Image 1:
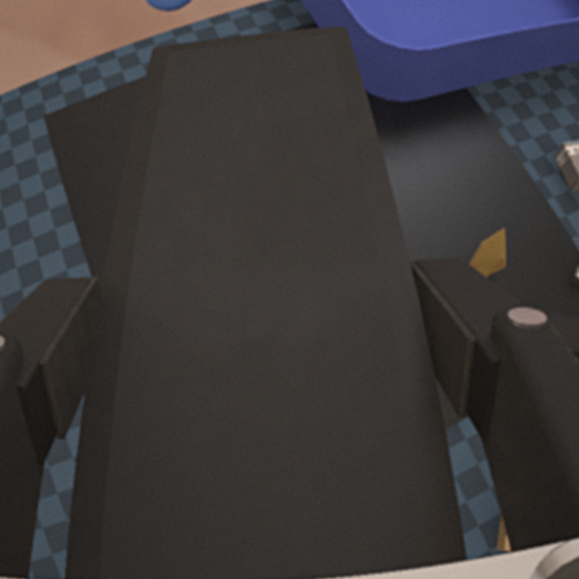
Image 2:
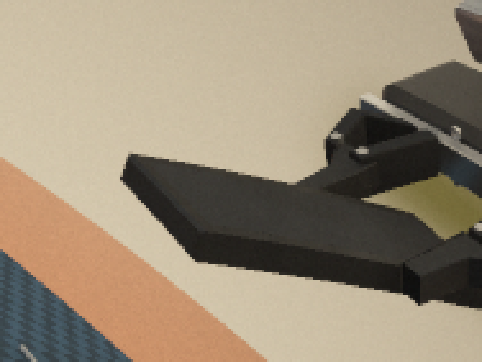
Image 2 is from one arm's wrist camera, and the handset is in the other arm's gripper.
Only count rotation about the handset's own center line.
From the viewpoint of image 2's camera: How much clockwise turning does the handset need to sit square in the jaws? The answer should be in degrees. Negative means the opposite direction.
-5.2
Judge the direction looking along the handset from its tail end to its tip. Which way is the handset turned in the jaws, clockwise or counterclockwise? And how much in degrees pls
Counterclockwise, 5.2°
